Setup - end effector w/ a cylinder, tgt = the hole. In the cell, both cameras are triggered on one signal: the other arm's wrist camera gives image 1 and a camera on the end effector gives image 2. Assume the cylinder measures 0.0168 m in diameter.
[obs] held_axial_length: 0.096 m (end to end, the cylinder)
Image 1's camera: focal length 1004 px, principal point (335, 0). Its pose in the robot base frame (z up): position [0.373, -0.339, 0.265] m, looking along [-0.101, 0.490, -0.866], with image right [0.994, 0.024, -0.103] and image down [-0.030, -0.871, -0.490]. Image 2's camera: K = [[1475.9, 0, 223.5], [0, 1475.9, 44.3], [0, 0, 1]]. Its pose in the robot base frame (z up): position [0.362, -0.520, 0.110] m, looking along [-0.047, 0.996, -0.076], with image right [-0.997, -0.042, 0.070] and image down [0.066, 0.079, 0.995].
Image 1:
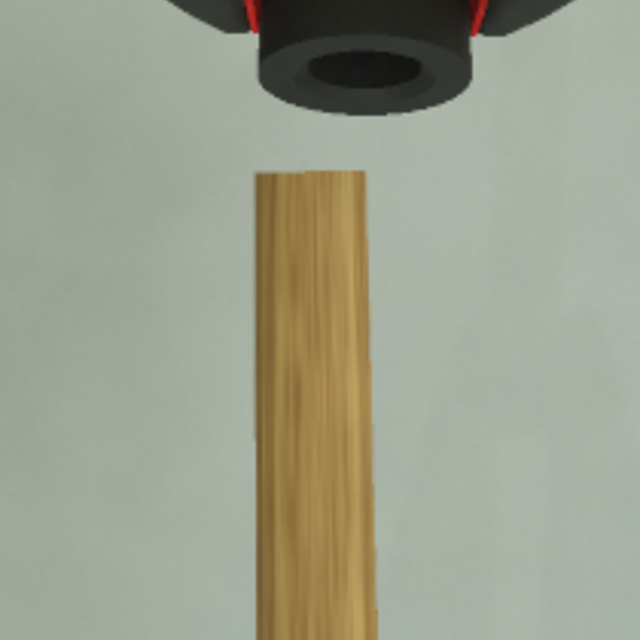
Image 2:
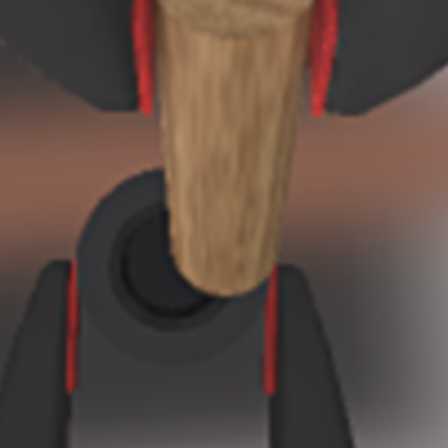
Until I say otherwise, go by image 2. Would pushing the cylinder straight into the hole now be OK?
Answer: Not yet. Swing the cylinder's rear end 16.5° down in the image, pivoting on its leading end. Move the cylinder 8.0 mm left and 3.8 mm down in the image. Then slide it straight in.
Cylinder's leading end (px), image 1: (310, 171)
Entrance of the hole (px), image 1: (364, 79)
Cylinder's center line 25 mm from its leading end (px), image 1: (312, 346)
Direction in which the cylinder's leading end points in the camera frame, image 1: [-0.02, -0.98, 0.17]
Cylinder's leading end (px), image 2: (225, 242)
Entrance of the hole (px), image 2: (173, 265)
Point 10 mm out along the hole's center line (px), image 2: (174, 266)
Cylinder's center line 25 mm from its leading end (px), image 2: (227, 192)
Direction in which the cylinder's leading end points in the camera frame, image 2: [-0.01, 0.41, 0.91]
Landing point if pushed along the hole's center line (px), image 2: (222, 242)
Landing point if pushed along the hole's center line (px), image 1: (312, 88)
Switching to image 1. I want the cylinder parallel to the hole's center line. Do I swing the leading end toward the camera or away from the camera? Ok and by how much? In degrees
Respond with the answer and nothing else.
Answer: 16.4° away
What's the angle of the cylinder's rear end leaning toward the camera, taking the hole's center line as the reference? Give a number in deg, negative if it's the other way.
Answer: -16.4
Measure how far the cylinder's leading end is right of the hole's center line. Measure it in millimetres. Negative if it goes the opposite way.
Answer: -7.9
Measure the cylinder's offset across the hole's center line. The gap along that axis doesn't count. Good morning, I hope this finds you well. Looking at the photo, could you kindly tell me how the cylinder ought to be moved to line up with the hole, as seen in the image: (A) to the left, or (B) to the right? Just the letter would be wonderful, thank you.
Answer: B
